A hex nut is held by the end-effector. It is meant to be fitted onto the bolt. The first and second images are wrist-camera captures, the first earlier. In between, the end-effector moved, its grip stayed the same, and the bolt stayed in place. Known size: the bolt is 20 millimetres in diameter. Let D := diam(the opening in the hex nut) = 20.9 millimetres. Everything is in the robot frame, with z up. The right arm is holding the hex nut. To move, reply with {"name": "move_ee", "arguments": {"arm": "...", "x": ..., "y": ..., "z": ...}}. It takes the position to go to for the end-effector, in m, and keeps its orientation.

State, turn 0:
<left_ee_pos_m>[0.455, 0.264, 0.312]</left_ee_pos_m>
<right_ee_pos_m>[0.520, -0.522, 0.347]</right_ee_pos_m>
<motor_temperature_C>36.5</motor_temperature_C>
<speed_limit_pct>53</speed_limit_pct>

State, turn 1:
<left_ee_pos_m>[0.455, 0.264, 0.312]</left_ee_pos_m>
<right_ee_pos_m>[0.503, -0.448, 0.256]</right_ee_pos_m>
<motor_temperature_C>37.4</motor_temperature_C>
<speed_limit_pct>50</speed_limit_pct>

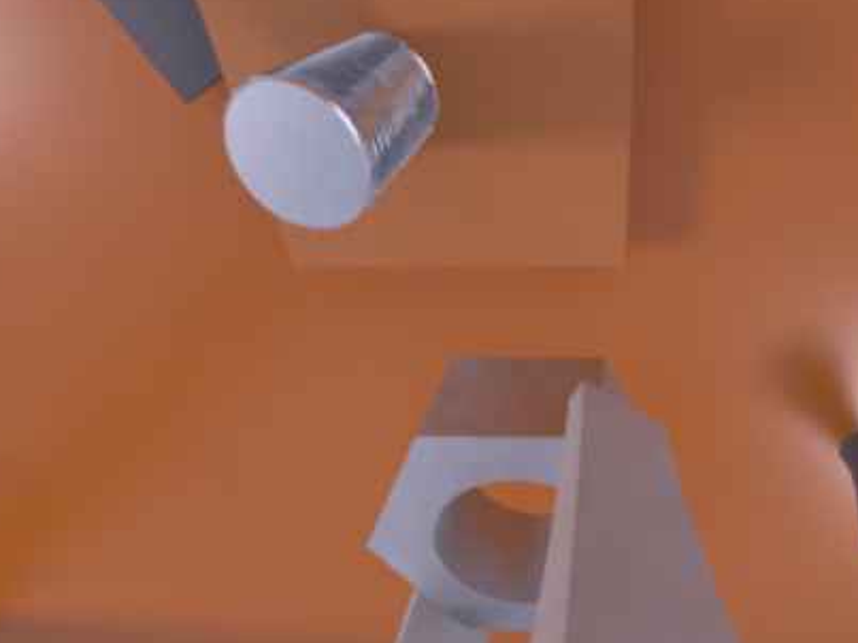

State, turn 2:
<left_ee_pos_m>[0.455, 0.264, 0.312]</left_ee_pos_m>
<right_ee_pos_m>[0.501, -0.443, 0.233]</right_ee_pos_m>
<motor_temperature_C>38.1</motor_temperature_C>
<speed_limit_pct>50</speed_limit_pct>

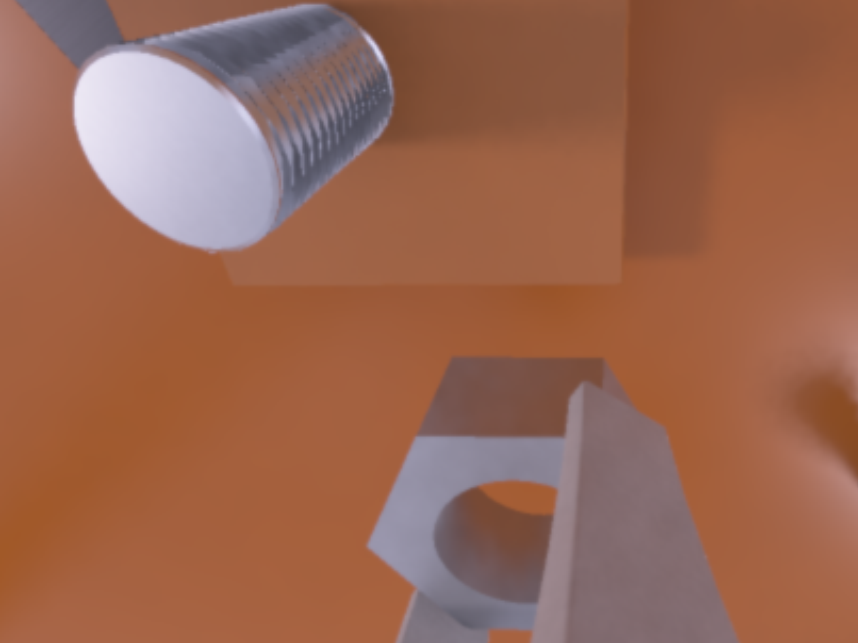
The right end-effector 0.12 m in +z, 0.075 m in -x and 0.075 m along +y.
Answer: {"name": "move_ee", "arguments": {"arm": "right", "x": 0.426, "y": -0.368, "z": 0.353}}
